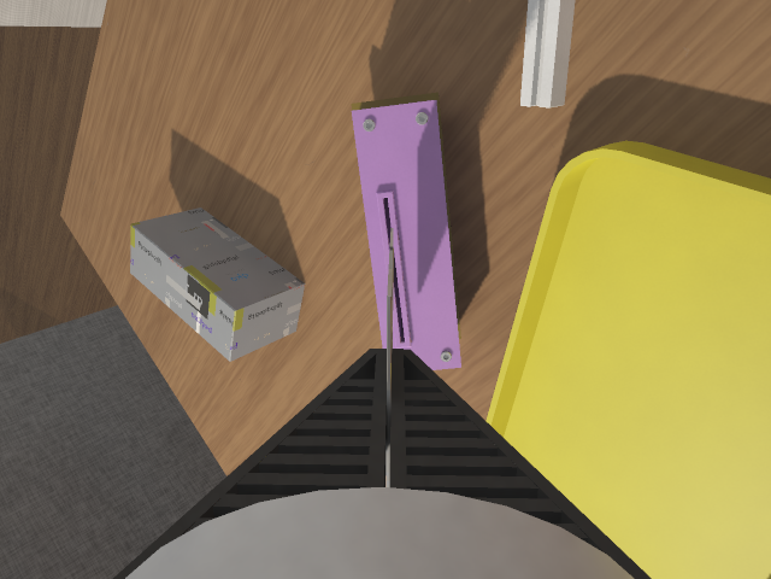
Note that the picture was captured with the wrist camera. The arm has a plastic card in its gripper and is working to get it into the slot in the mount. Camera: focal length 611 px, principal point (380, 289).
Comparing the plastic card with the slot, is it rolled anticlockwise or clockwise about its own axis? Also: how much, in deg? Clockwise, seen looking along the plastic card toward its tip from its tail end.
Clockwise, 7°
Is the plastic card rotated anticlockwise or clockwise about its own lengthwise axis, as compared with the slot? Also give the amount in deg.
Clockwise, 7°
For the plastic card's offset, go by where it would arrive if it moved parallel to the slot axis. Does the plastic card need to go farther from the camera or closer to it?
Closer to the camera, by 7.2 mm.
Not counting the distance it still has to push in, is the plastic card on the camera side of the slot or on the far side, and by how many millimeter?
On the far side, 7.2 mm.
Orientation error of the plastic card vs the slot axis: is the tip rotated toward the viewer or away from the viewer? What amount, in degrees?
Away, 2°
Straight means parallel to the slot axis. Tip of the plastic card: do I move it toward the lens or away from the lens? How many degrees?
Toward the lens, 2°
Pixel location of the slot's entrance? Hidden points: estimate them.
(394, 272)
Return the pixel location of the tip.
(391, 306)
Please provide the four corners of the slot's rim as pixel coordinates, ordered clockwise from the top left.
(383, 200), (387, 200), (404, 340), (400, 340)
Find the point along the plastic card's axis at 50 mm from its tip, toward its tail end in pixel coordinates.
(390, 359)
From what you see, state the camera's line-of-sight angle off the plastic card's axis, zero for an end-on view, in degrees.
16°
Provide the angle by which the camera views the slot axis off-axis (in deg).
15°
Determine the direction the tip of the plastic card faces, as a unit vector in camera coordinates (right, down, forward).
[0.02, -0.25, 0.97]
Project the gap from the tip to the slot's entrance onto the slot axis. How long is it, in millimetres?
17.4 mm
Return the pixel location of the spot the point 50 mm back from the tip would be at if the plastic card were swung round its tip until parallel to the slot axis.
(387, 366)
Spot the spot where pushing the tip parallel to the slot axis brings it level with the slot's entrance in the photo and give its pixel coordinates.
(392, 291)
